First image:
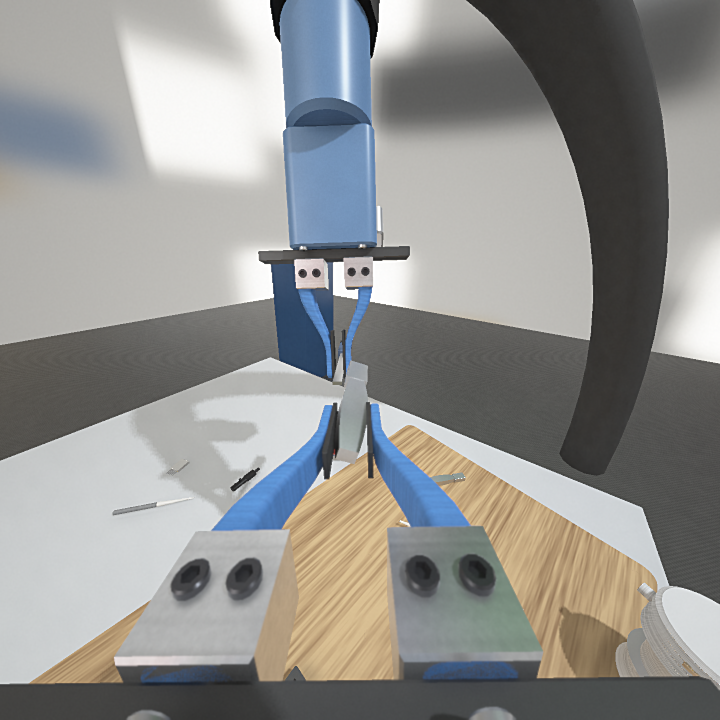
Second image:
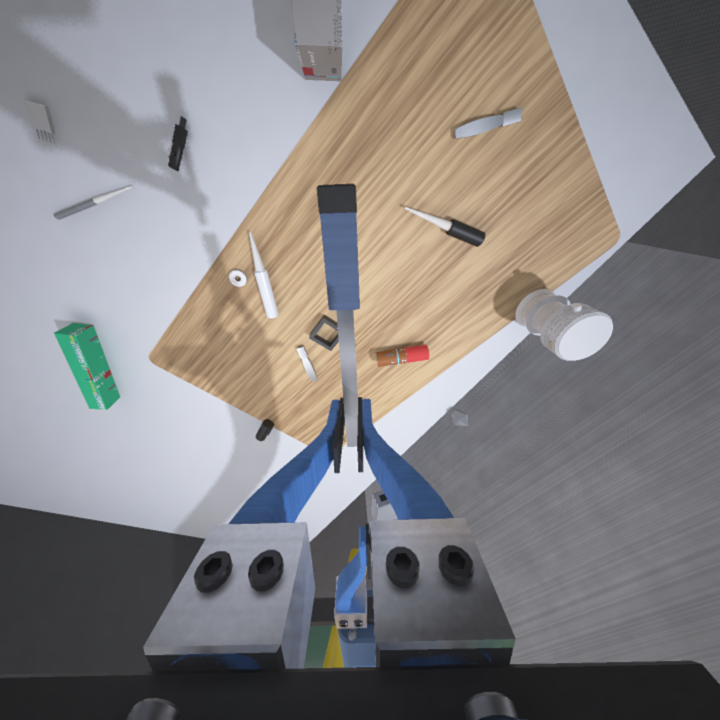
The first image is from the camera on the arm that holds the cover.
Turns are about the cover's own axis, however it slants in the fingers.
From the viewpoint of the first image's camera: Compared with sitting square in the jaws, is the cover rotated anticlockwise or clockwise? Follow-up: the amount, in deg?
clockwise, 19 degrees
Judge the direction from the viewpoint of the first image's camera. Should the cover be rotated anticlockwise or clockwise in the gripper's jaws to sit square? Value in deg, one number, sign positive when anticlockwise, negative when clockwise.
+19
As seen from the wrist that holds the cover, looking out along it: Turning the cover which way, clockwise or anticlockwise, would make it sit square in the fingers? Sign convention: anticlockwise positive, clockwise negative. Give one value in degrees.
+19
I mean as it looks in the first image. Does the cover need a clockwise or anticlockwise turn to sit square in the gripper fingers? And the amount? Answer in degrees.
anticlockwise, 19 degrees
